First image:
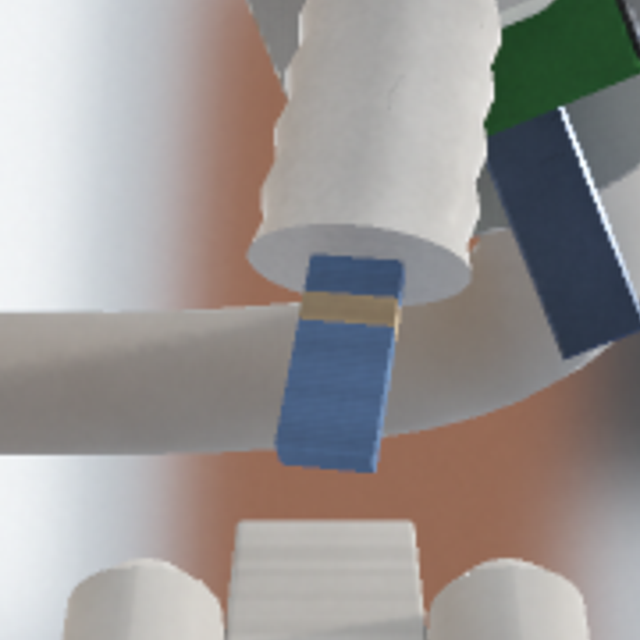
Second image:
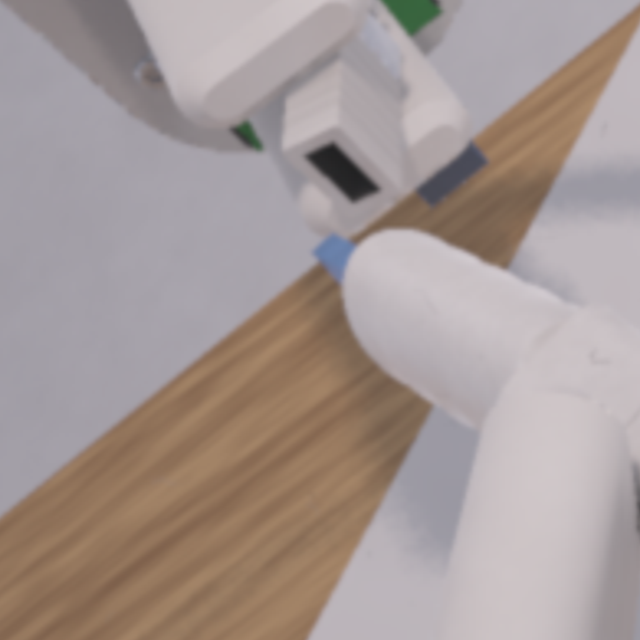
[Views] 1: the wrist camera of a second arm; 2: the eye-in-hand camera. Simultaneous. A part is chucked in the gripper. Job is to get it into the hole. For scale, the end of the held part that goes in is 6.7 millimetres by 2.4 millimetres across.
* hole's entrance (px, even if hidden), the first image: [325, 566]
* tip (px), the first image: [325, 461]
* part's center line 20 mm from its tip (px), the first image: [367, 216]
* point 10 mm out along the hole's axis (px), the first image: [325, 484]
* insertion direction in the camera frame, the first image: [0.00, 0.40, -0.92]
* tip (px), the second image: [344, 267]
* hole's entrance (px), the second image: [343, 173]
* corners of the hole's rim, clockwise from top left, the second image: [302, 155], [333, 140], [382, 190], [352, 204]
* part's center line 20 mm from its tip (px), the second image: [450, 327]
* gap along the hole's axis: 12.5 mm
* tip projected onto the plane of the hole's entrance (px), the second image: [347, 171]
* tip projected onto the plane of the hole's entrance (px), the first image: [324, 560]

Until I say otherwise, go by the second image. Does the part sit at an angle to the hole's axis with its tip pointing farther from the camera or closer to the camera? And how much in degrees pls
32° farther

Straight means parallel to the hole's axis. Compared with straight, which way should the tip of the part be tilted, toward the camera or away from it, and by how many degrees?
Toward the camera, 32°

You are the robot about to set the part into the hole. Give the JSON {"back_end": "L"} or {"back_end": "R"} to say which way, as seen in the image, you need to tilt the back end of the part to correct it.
{"back_end": "L"}

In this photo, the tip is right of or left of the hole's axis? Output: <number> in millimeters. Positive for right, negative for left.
0.3

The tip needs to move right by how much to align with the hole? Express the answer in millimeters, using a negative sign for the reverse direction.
-0.3

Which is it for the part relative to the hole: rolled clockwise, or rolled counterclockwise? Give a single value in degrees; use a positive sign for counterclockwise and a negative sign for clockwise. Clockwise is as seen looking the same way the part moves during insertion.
-3
